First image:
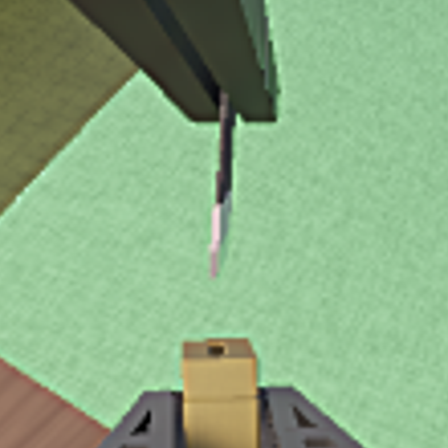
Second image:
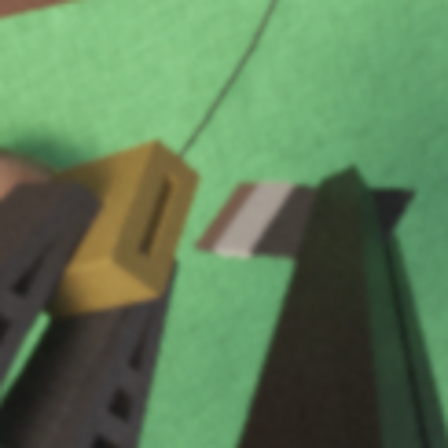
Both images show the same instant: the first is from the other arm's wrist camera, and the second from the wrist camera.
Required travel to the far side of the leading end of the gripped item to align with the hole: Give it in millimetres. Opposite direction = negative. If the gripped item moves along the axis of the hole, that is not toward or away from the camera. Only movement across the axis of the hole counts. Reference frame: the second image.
1

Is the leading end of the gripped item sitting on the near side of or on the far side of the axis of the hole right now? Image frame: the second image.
near side

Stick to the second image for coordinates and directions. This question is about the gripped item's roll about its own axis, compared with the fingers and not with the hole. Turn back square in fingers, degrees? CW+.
+6°

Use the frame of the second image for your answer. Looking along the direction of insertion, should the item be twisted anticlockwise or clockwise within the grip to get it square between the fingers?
clockwise

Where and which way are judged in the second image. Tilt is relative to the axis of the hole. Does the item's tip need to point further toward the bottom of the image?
Yes

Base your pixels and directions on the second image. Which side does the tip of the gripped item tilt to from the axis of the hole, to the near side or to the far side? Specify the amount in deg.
6 deg to the far side

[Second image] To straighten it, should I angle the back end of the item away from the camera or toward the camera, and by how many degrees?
Away from the camera, 6 degrees

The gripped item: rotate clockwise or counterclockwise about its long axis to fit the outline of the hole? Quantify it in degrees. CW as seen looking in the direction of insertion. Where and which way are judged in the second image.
10 deg counterclockwise

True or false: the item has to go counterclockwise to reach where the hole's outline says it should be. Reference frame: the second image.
True.

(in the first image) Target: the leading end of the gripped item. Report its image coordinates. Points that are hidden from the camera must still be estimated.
(218, 266)

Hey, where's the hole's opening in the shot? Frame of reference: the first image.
(216, 348)

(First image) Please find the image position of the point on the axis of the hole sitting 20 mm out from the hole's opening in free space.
(212, 207)

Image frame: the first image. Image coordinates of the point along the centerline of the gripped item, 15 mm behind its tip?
(225, 160)

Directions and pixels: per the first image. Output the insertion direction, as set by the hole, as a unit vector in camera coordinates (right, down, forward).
[0.03, 0.99, 0.12]

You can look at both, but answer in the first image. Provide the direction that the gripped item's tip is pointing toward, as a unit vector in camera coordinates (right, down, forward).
[-0.07, 0.94, 0.34]

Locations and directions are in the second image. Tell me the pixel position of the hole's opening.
(158, 215)

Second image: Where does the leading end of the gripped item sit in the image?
(218, 215)

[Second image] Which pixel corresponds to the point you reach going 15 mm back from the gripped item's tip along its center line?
(303, 221)

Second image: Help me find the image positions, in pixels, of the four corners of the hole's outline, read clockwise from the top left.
(167, 174), (176, 182), (150, 258), (139, 250)

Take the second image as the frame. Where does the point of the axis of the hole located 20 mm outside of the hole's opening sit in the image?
(266, 186)

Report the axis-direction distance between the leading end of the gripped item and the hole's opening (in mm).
12

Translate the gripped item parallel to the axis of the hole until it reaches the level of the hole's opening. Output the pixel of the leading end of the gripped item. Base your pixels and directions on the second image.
(156, 231)

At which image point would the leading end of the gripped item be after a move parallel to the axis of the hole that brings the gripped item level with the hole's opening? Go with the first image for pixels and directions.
(221, 350)

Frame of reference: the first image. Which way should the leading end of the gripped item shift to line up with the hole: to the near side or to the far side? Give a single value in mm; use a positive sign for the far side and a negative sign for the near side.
2

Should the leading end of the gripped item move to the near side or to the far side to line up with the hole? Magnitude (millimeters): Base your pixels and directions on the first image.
2 mm to the far side
